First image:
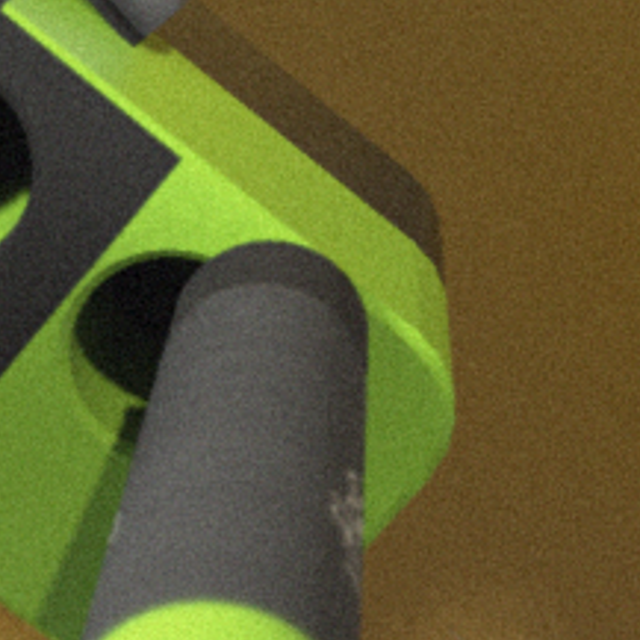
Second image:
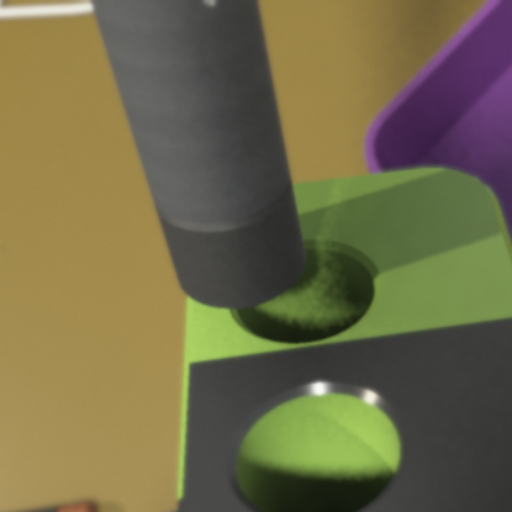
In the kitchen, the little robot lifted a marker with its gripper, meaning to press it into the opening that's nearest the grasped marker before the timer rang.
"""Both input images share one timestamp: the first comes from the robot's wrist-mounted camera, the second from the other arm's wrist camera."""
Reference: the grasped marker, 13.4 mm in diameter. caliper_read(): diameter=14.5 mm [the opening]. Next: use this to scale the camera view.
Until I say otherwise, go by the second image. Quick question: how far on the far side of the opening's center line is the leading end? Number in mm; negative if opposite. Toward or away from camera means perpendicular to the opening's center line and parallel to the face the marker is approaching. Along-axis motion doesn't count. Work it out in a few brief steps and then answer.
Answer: The second image: leading end at (243, 271), opening at (304, 288)
The first image: leading end at (271, 328), opening at (172, 359)
Let g be the gap along the axis, d the offset away from the second image's camera, and s the offset to the right in the second image
s ≈ -5.7 mm
In the second image it looks 2.9 mm out along the axis: 0.74 g + 0.67 d + 0.02 s = 2.9
In the first image it looks 6.0 mm across the axis (right is positive): 0.95 d - 0.31 s = 6.0
Solving: g = 0.0 mm, d = 4.5 mm
Answer: 4.5
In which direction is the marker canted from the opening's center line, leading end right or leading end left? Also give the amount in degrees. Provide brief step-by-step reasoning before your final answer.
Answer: Leading end at (243, 271)
30 mm back along its center line: (178, 8)
If it were straight, that would be at (178, 8)
The difference has a component of 0.0 px right
At about 12.16 px/mm, that's 0.0 / 12.16 = 0.0 mm
Its rear end leans asin(0.0 / 30) = 0° that way
Answer: 0°
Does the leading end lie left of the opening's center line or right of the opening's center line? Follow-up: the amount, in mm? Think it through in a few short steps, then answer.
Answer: Leading end at (243, 271), opening at (304, 288)
Gap along the axis ≈ 0.1 mm
Pushed straight in, it lands at (244, 272)
Its miss has a component of 55.7 px left
Scale that way ≈ 9.7 px/mm
Offset = 55.7 / 9.7 = 5.7 mm
Answer: Left, 5.7 mm
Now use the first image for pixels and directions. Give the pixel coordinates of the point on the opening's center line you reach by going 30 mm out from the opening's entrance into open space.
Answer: (125, 533)
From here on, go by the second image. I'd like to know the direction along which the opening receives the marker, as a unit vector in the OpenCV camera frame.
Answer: [0.01, 0.72, 0.70]
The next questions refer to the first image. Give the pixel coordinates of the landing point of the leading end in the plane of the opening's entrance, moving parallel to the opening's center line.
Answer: (271, 328)
